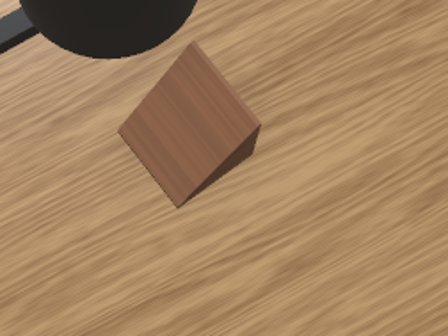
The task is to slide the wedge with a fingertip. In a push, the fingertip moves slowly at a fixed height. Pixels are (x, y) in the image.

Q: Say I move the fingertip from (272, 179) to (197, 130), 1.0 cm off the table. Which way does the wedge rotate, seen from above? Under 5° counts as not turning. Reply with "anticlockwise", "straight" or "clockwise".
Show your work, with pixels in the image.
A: In the image, it goes mostly left.
The center of mass is at (196, 125).
The push's line passes through the center of mass.
Pushing left, through the center of mass, slides it with almost no turn.
Answer: straight
